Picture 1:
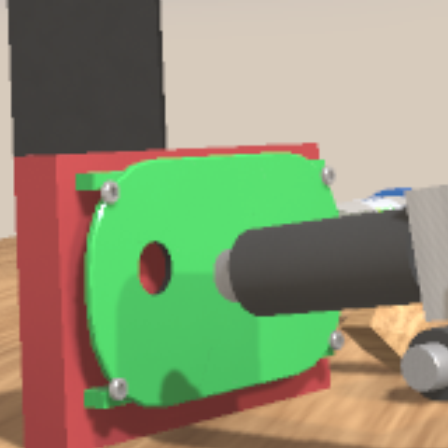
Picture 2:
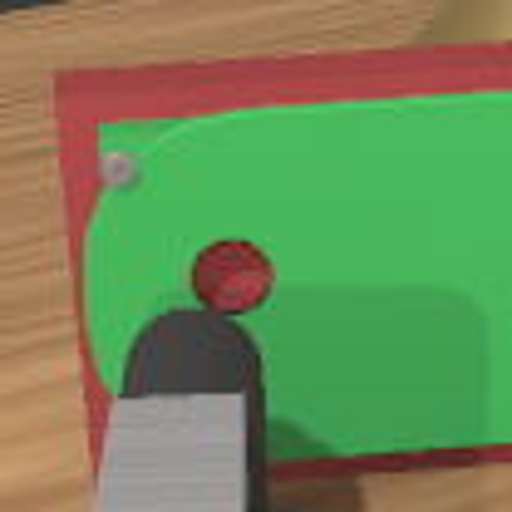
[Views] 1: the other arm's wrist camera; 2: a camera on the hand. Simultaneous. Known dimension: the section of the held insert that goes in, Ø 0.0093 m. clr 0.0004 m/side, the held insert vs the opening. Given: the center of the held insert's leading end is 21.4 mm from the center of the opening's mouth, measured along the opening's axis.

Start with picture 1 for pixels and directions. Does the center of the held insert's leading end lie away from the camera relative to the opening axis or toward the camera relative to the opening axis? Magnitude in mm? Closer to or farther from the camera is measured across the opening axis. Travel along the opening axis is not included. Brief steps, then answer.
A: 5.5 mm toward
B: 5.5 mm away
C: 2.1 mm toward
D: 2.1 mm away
Picture 1: leading end at (230, 275), opening at (155, 268)
Picture 2: leading end at (195, 356), opening at (231, 277)
Let g be the gap along the axis, d the offset away from picture 1's camera, and s the offset downward in picture 1
s ≈ 0.8 mm
In picture 1 it looks 13.1 mm out along the axis: 0.77 g + 0.63 d = 13.1
In picture 2 it looks -5.5 mm across the axis (right is positive): 0.97 d - 0.23 s = -5.5
Solving: g = 21.5 mm, d = -5.5 mm
Answer: A

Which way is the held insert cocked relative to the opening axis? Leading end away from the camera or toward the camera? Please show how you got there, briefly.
Leading end at (230, 275)
30 mm back along its center line: (372, 259)
If it were straight, that would be at (382, 281)
The difference has a component of 7.8 px toward the camera
At about 3.31 px/mm, that's 7.8 / 3.31 = 2.4 mm
Its rear end leans asin(2.4 / 30) = 5° that way, so its leading end points away from the camera
Answer: Away

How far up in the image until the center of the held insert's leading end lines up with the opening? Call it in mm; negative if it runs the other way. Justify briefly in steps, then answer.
Leading end at (230, 275), opening at (155, 268)
Gap along the axis ≈ 21.4 mm
Pushed straight in, it lands at (136, 271)
Its miss has a component of 4.5 px down in the image
Scale that way ≈ 5.44 px/mm
Offset = 4.5 / 5.44 = 0.8 mm
Answer: 0.8
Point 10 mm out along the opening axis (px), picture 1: (197, 269)
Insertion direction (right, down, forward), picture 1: [-0.72, 0.07, 0.69]
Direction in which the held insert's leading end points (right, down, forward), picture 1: [-0.66, 0.19, 0.73]
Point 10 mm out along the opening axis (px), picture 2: (237, 310)
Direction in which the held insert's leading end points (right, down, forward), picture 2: [-0.01, -0.38, 0.92]
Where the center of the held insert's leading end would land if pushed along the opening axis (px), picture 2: (186, 282)

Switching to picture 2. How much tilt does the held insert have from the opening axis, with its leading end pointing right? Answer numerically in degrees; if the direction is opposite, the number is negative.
3

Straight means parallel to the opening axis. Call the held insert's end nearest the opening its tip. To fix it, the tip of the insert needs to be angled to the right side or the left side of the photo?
It needs to be angled to the left side.
